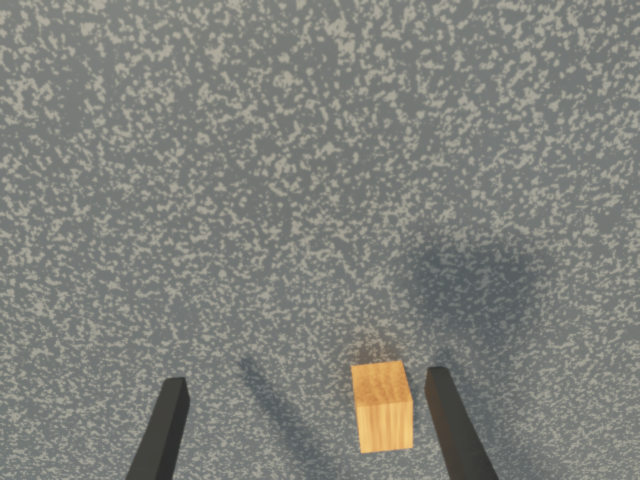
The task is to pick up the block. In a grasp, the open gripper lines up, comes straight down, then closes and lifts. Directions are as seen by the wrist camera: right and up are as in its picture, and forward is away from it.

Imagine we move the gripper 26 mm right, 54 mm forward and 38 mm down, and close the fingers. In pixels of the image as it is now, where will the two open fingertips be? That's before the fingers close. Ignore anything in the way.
(285, 433) and (455, 426)

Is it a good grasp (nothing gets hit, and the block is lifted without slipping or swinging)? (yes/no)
yes
